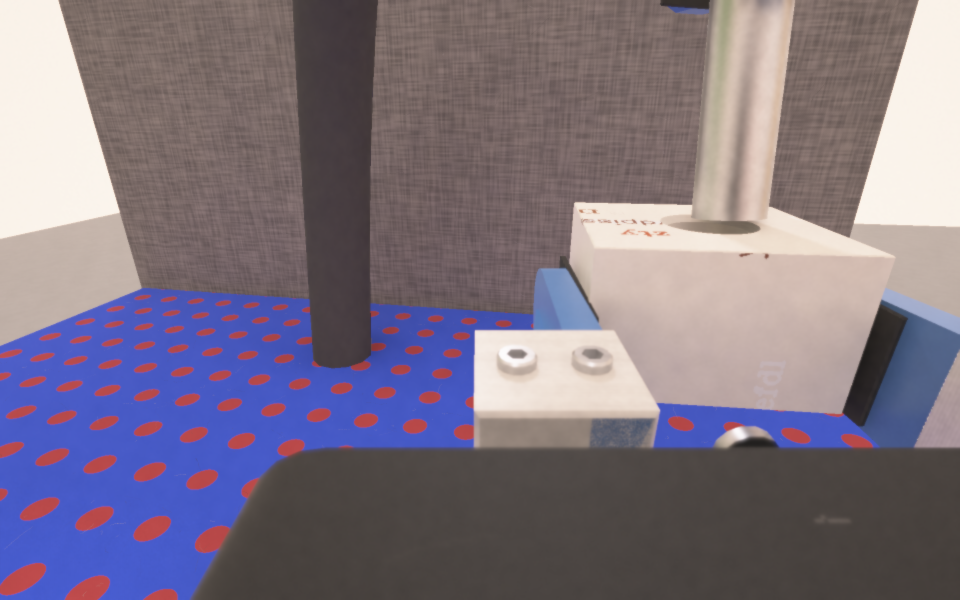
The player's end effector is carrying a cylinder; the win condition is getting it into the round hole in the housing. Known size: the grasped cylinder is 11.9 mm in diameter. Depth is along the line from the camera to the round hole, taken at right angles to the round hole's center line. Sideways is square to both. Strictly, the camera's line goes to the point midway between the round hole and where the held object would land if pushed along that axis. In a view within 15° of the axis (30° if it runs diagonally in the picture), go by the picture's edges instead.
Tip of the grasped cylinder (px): (728, 217)
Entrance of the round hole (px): (708, 223)
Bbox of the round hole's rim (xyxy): [667, 215, 752, 232]
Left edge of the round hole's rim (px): (667, 219)
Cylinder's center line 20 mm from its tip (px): (741, 95)
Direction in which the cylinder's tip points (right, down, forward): [0.03, 0.97, 0.26]
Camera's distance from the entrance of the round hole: 9.3 cm
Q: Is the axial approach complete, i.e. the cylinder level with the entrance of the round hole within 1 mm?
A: Yes
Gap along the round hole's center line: 0.9 mm
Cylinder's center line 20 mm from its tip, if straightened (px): (753, 93)
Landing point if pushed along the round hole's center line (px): (727, 222)
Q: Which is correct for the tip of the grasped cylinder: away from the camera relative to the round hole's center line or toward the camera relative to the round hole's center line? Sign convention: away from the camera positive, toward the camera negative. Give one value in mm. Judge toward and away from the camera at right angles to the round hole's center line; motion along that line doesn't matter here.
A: +2.2
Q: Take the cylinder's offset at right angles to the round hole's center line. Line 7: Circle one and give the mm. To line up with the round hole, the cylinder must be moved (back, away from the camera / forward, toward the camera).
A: Forward, toward the camera, 2.2 mm
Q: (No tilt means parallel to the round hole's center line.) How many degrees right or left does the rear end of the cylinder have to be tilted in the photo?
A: 4.9° right.
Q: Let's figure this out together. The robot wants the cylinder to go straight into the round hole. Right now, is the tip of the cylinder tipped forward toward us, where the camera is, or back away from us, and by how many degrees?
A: Forward toward us, 5.5 degrees.
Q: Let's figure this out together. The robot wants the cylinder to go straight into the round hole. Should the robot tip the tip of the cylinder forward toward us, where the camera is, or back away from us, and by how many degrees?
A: Back away from us, 5.5 degrees.
